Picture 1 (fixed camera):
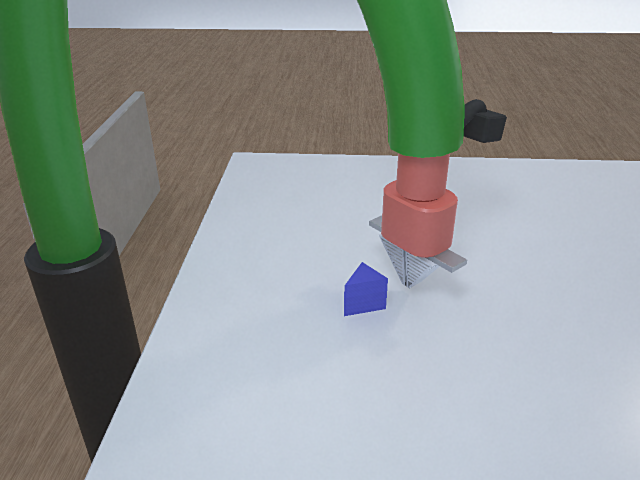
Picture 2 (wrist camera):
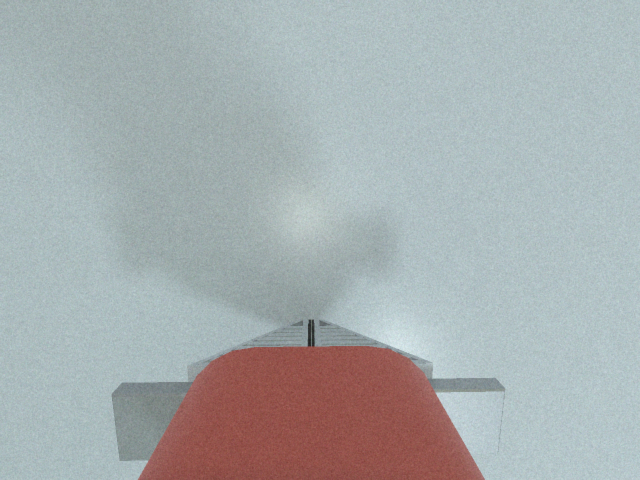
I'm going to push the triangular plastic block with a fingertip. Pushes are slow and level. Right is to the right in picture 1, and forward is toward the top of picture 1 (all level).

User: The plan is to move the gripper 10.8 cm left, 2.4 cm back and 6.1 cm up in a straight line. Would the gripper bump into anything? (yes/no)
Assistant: yes
